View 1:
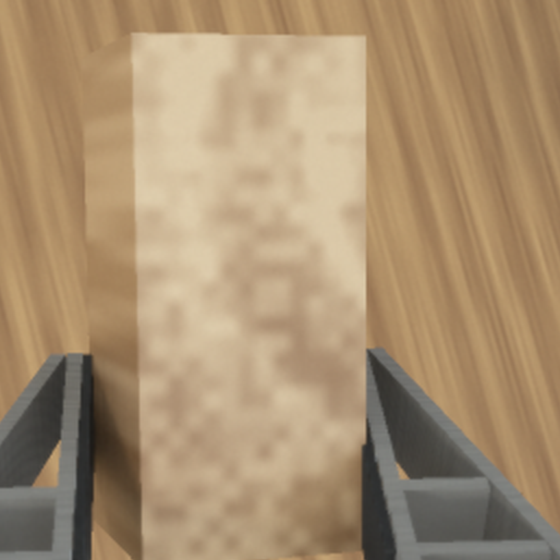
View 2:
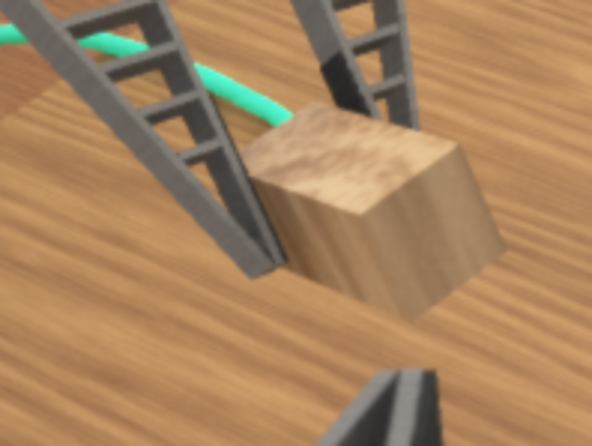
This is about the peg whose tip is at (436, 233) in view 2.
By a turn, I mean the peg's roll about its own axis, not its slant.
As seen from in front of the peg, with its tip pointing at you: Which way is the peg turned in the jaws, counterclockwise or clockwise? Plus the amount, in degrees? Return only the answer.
Counterclockwise, 14°
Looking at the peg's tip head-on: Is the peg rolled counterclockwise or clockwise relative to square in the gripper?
Counterclockwise
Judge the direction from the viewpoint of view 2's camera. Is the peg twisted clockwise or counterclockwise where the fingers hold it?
Counterclockwise
